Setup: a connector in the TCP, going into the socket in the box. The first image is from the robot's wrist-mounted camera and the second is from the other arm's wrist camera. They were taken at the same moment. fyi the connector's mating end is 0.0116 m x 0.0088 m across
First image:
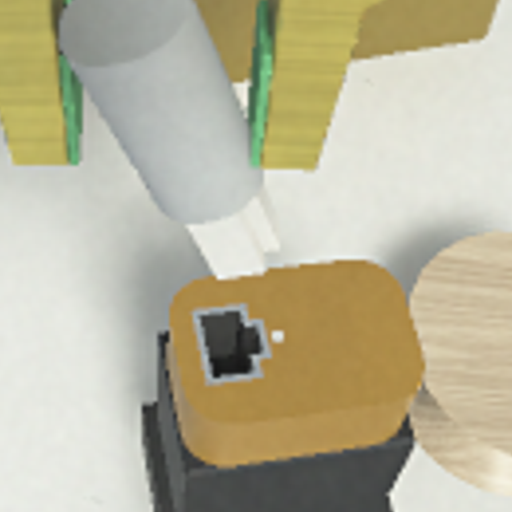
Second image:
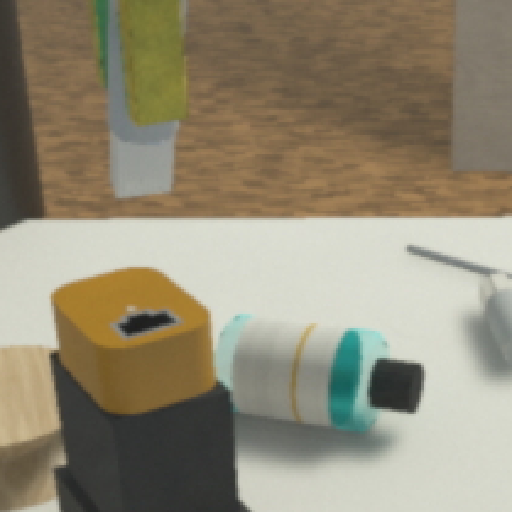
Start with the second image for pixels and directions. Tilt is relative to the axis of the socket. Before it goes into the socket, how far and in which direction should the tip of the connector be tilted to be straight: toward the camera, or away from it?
18° toward the camera

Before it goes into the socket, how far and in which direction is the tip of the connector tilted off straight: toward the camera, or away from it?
18° away from the camera

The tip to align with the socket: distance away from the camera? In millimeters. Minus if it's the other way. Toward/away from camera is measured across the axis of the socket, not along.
-0.4
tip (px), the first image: (240, 240)
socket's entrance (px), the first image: (226, 343)
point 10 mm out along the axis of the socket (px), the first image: (230, 311)
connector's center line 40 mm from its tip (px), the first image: (141, 50)
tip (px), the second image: (140, 186)
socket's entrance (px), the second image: (146, 323)
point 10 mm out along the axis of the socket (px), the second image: (142, 282)
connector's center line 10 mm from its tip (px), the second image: (142, 145)
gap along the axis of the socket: 31.4 mm
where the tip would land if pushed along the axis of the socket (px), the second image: (154, 322)
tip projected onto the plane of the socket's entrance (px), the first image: (226, 353)
